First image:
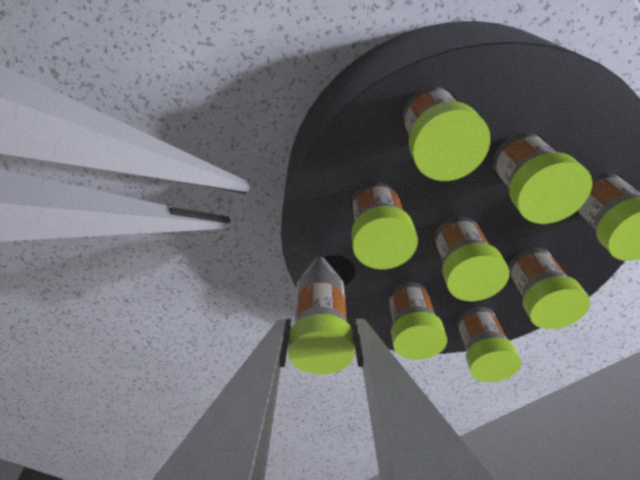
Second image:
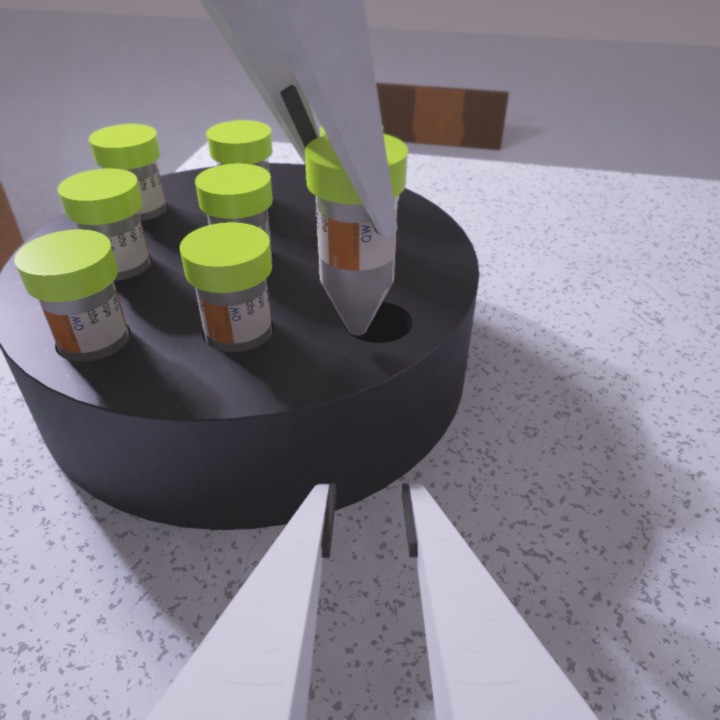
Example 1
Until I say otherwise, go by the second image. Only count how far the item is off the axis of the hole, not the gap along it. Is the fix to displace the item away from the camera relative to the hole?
Yes
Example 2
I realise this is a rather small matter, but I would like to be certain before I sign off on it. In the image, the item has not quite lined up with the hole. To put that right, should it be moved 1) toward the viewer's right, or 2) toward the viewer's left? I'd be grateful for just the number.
1
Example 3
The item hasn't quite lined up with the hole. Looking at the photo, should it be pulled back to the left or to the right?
It should be pulled back to the right.
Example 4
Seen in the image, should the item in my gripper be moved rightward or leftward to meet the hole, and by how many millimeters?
Rightward, 8 mm
